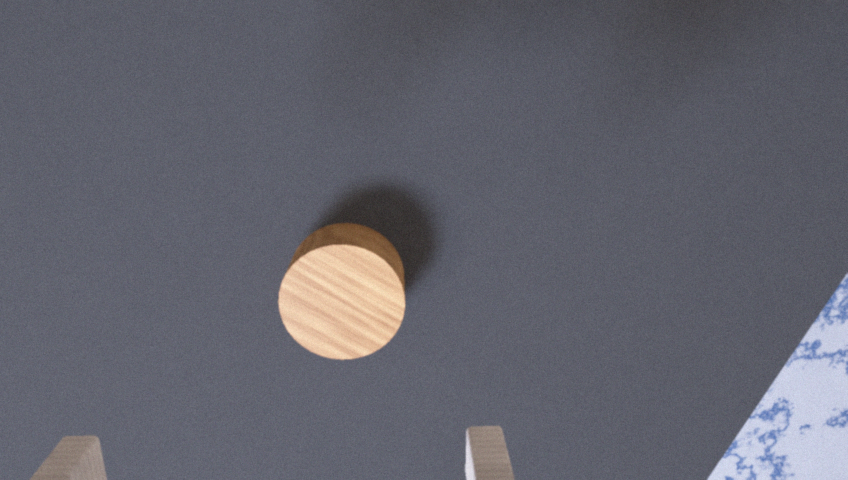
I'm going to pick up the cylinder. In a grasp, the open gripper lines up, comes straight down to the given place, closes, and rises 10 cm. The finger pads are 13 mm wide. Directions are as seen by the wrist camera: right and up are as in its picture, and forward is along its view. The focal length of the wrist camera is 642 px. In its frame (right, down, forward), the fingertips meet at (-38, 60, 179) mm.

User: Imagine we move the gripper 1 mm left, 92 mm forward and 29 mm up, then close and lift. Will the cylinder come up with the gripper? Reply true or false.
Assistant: false
